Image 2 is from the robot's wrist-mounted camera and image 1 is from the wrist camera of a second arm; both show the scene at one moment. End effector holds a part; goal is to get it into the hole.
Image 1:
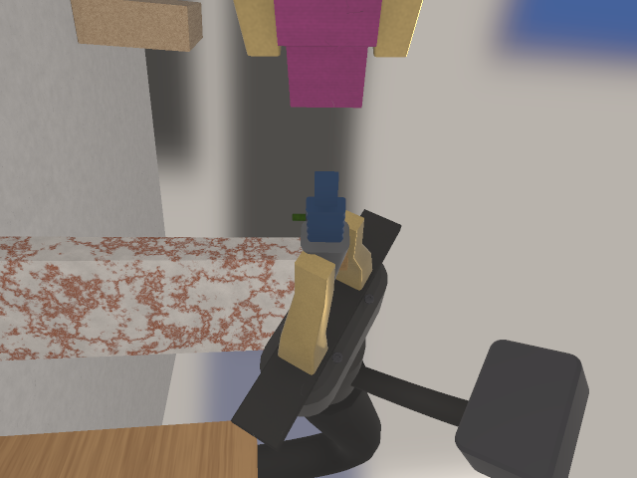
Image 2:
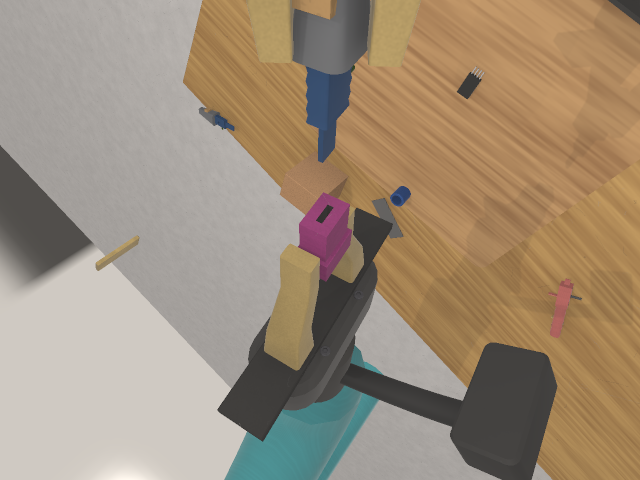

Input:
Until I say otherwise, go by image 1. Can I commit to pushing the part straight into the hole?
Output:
Yes. It's lined up and straight, so guide it straight in.

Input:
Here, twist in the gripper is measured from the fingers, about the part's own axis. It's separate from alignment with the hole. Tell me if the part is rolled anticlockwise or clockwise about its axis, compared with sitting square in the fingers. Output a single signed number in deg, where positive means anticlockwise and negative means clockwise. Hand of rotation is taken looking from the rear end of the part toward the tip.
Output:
-28
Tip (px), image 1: (326, 173)
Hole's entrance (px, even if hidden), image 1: (326, 92)
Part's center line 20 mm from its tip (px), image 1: (325, 214)
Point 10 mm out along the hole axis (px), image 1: (325, 125)
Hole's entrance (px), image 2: (324, 213)
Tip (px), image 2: (326, 154)
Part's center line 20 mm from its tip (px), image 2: (328, 95)
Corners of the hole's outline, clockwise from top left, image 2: (327, 204), (333, 207), (322, 223), (315, 220)
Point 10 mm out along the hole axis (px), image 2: (325, 194)
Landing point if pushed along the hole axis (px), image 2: (324, 214)
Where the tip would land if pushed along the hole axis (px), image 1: (328, 92)
